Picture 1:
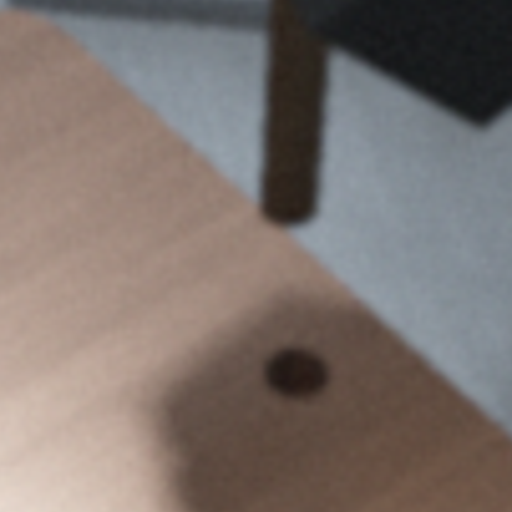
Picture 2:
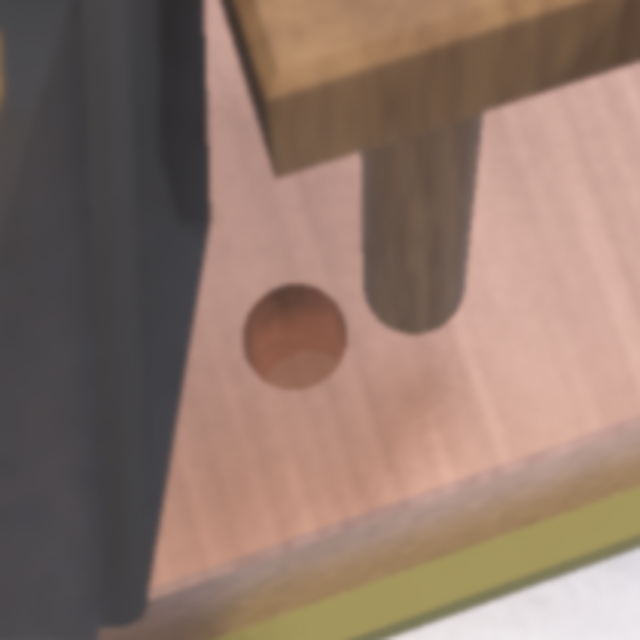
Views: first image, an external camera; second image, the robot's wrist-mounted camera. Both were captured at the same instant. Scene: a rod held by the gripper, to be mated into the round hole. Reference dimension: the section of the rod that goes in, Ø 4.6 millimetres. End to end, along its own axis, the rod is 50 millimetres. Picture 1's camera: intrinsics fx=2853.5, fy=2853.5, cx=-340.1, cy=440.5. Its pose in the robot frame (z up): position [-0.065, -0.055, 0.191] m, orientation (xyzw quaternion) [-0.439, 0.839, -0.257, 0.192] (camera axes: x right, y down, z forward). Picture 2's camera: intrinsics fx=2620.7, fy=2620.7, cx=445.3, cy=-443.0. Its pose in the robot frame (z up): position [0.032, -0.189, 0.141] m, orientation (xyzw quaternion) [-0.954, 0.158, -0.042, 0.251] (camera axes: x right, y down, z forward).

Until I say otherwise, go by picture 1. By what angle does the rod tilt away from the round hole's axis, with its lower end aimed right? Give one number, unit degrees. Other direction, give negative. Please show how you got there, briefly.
Lower end at (288, 212)
10 mm back along its center line: (294, 121)
If it were straight, that would be at (299, 122)
The difference has a component of 5.1 px left
At about 13.86 px/mm, that's 5.1 / 13.86 = 0.4 mm
Its rear end leans asin(0.4 / 10) = 2° that way, so its lower end points right
Final answer: +2
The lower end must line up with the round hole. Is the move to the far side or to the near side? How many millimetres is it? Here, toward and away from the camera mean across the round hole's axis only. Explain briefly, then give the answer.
Picture 1: lower end at (288, 212), round hole at (296, 373)
Picture 2: lower end at (414, 286), round hole at (294, 336)
Let g be the gap along the axis, d the offset away from picture 1's camera, and s the offset to the right in picture 1
s ≈ -2.1 mm
In picture 1 it looks 12.1 mm out along the axis: 0.62 g + 0.78 d + 0.01 s = 12.1
In picture 2 it looks 0.8 mm out along the axis: 0.23 g - 0.64 d - 0.74 s = 0.8
Solving: g = 12.4 mm, d = 5.6 mm
Final answer: near side, 5.6 mm
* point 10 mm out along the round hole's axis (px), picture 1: (306, 291)
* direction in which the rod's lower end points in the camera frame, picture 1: [0.13, 0.61, 0.78]
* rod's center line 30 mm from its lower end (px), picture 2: (424, 45)
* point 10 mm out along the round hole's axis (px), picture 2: (283, 285)
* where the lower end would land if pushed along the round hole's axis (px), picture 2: (416, 350)
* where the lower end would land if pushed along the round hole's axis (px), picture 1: (276, 315)
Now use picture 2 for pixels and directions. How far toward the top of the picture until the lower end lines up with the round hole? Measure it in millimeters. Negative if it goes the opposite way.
+0.7
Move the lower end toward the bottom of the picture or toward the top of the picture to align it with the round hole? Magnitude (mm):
up, 0.7 mm
